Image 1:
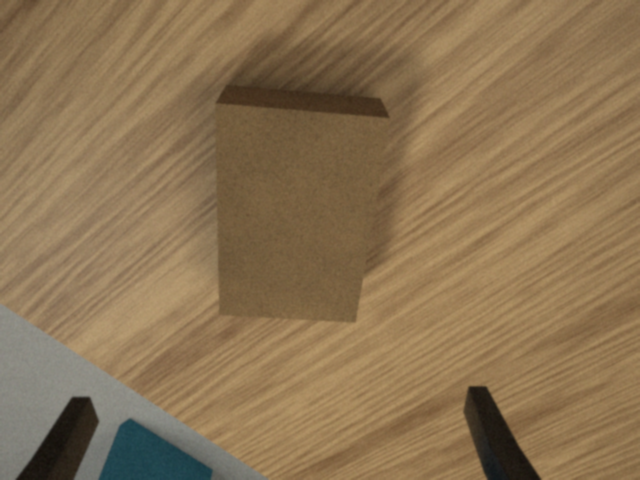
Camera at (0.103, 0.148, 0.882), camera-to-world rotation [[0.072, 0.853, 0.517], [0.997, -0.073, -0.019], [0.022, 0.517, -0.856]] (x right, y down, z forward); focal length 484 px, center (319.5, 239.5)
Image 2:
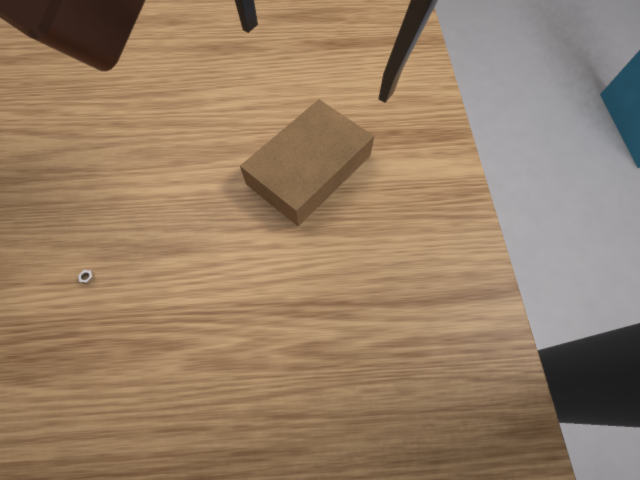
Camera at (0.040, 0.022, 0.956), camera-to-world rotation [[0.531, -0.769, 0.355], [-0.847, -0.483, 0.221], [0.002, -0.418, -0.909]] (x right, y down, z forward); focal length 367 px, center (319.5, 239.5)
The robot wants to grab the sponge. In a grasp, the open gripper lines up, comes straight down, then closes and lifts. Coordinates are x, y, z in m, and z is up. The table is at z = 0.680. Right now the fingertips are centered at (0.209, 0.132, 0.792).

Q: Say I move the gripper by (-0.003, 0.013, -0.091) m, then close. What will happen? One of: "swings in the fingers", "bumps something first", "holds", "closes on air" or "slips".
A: holds

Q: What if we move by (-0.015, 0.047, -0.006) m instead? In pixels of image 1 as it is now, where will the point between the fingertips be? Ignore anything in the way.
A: (450, 335)

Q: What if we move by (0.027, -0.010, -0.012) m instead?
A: (260, 432)

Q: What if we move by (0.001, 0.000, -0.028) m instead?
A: (285, 337)

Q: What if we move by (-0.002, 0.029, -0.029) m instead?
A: (375, 322)

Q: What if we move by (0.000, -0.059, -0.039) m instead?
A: (116, 324)

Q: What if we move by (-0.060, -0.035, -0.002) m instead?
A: (84, 220)
